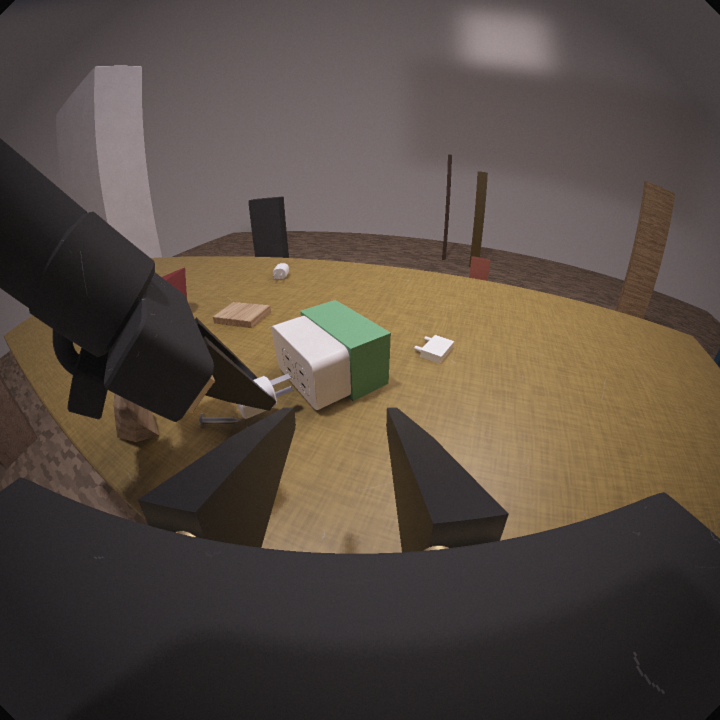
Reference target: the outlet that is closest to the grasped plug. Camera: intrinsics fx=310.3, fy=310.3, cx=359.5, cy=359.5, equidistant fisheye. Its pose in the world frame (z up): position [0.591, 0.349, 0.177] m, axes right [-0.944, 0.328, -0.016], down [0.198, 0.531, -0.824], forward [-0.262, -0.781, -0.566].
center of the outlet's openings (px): (302, 379)
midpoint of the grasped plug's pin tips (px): (291, 382)
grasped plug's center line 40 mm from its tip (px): (245, 401)
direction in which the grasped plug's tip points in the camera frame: [0.81, -0.34, 0.48]
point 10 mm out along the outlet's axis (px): (291, 383)
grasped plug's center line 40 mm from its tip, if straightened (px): (245, 401)
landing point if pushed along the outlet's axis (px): (302, 377)
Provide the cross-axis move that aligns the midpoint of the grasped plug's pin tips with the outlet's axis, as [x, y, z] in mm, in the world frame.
[0.1, -0.4, -1.8]
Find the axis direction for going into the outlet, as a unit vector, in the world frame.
[-0.96, -0.29, 0.00]
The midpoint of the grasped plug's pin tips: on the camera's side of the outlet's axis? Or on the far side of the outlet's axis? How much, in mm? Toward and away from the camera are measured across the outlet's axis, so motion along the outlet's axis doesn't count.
Can't tell exactly from this view: somewhere between 11 mm to the camera's side and 1 mm to the far side. A closer look or another angle would help.
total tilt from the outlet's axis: 0.4°
